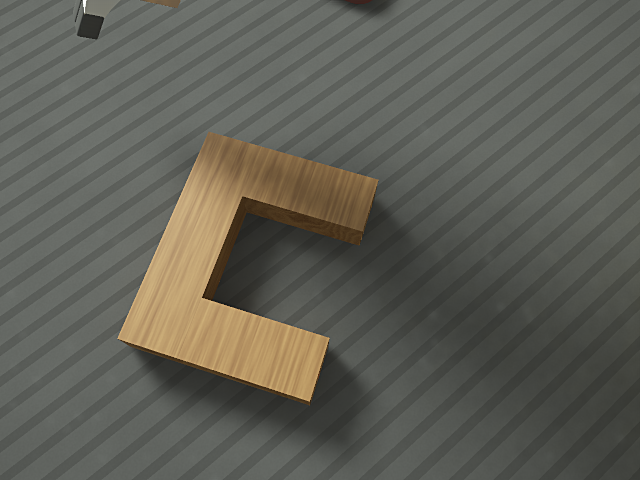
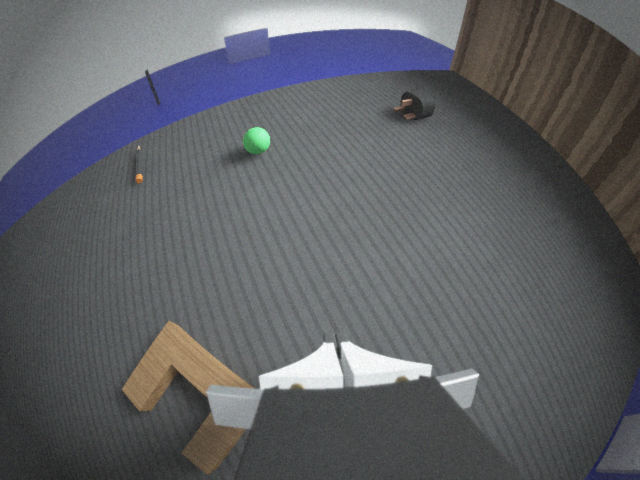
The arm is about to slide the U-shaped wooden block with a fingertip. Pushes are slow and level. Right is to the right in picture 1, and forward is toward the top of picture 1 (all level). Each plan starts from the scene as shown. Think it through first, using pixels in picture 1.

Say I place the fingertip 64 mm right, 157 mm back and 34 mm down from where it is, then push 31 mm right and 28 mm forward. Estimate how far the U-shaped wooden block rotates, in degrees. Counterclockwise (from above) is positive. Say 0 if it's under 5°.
Center of mass: (243, 257)
Path: (232, 435) to (318, 359)
Looking along the push, its line passes 51 mm right of the center of mass.
Pushing on the right turns it counterclockwise.
Answer: 23

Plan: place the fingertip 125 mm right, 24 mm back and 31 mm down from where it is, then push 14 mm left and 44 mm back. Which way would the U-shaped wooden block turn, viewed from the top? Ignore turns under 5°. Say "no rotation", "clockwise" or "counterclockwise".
Center of mass: (243, 257)
Path: (386, 119) to (357, 209)
Looking along the push, its line passes 38 mm left of the center of mass.
Pushing on the left turns it clockwise.
Answer: clockwise
